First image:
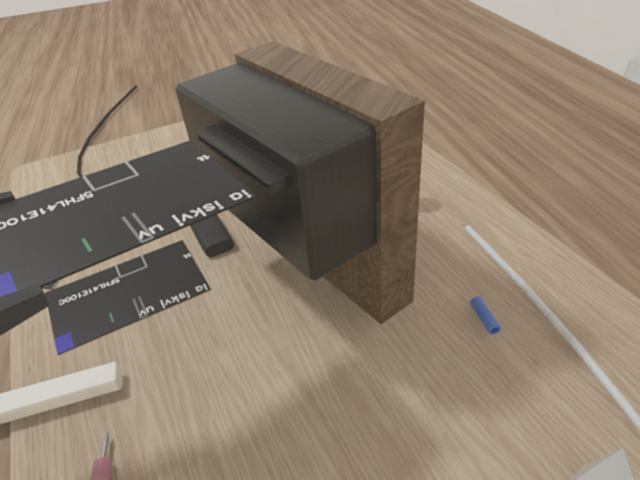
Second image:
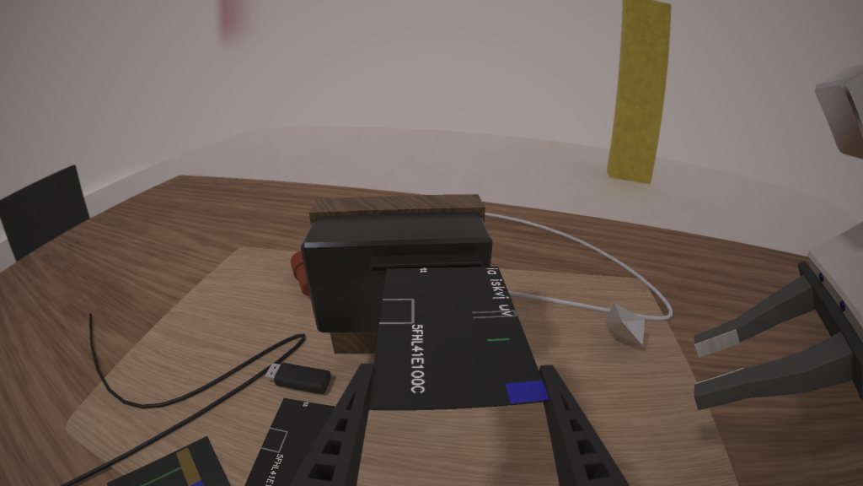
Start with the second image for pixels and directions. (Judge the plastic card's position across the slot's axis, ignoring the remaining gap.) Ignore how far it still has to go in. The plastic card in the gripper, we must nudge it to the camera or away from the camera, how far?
Away from the camera, 3.1 mm.
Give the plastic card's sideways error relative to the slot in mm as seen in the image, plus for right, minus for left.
+8.1 mm
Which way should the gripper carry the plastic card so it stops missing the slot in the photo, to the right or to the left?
It should carry it to the left.
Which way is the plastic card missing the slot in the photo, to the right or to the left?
It's missing it to the right.
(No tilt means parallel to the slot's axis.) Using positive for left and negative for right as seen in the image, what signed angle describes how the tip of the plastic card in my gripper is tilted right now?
-2°
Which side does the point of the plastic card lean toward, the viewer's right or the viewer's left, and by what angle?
The viewer's right, 2°
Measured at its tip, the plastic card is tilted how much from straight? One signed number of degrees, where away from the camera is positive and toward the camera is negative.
+3°
